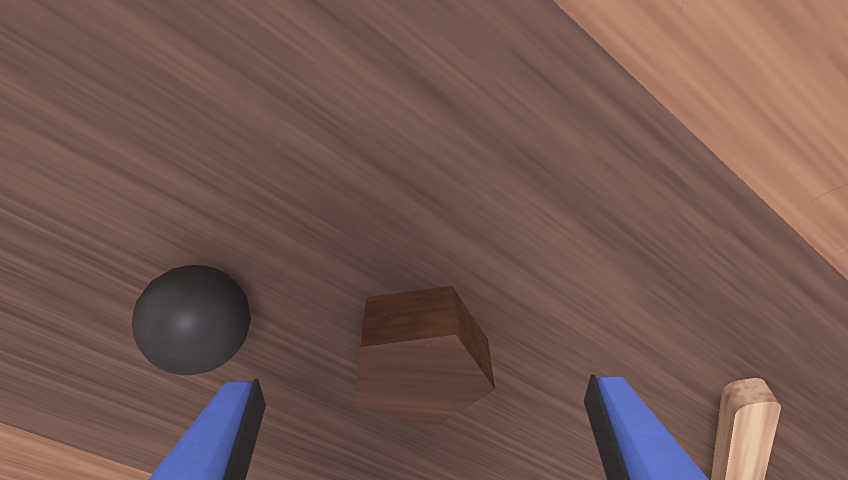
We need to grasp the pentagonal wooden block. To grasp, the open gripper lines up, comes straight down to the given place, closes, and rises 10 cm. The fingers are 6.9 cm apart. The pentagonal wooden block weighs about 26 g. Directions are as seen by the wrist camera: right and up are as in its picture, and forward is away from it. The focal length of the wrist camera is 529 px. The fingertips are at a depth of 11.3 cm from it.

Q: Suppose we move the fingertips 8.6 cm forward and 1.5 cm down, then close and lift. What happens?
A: It's held firmly, and lifts cleanly.

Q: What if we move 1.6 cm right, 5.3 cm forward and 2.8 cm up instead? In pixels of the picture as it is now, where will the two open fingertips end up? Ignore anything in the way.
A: (364, 253) and (584, 250)

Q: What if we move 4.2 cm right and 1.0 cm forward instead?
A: (458, 378) and (755, 375)

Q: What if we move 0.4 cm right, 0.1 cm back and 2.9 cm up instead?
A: (278, 254) and (607, 250)

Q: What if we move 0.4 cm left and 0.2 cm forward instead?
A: (247, 388) and (565, 384)

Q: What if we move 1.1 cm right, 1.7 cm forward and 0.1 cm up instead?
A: (329, 366) and (610, 362)

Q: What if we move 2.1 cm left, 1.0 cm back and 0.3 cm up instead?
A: (141, 389) and (496, 385)

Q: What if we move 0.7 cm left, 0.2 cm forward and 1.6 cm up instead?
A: (235, 316) and (553, 313)
